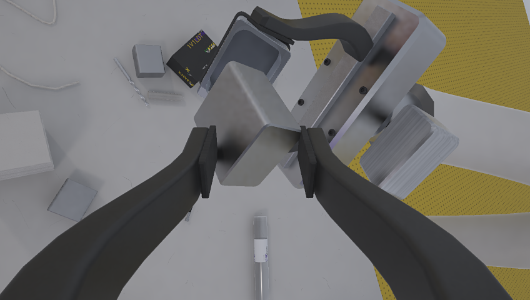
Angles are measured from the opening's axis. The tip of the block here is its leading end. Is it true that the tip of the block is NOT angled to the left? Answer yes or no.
no
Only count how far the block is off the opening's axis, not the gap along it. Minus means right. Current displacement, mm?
4.7 mm
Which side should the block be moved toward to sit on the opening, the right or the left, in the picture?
right
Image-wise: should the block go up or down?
Up
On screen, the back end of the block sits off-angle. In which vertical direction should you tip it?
Up
